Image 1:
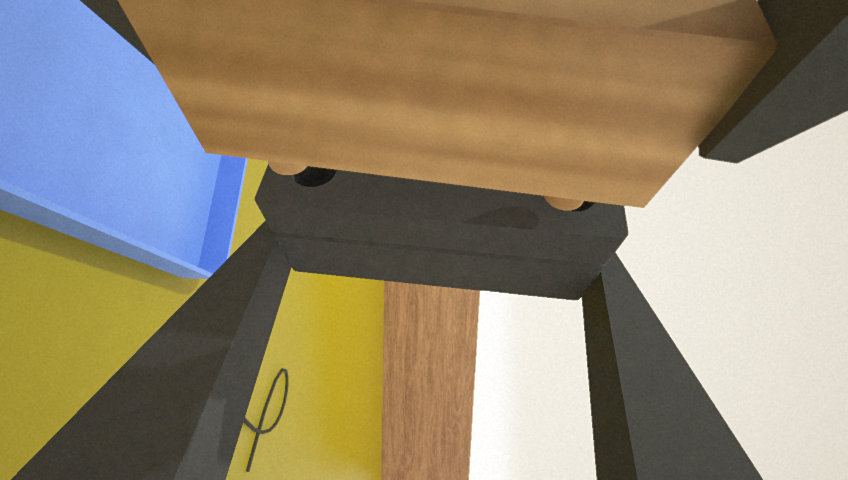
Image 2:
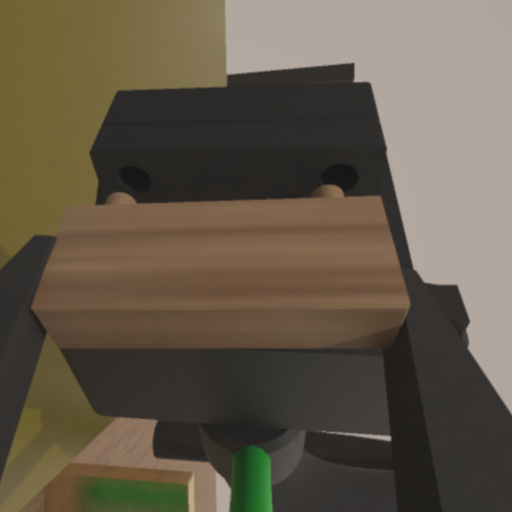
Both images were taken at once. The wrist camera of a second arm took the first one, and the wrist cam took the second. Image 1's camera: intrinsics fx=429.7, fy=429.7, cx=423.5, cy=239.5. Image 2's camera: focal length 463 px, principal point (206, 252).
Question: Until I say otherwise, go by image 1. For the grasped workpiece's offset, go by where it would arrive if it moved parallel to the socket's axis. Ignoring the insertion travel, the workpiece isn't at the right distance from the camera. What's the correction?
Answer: Move it farther from the camera.
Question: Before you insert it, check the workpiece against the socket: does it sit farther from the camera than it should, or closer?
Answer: Closer
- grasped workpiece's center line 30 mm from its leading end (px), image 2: (215, 327)
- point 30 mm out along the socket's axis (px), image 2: (220, 302)
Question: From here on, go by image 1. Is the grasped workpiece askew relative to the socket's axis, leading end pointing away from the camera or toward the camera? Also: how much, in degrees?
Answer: away, 1°
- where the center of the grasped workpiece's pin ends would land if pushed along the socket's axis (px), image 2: (223, 188)
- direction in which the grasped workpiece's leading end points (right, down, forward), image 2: [0.05, -0.76, 0.65]
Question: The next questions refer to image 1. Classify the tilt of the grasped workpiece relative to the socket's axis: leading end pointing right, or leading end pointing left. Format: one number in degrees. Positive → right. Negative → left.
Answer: -3
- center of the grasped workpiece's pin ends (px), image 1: (425, 178)
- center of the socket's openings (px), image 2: (233, 179)
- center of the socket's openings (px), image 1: (440, 180)
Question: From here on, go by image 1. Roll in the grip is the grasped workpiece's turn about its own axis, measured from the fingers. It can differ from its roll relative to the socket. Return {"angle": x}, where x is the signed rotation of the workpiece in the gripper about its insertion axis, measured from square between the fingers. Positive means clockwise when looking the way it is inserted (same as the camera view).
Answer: {"angle": -6}
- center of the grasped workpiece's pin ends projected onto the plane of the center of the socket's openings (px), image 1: (425, 190)
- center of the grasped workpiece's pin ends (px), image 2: (221, 198)
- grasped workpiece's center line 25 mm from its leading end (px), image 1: (438, 23)
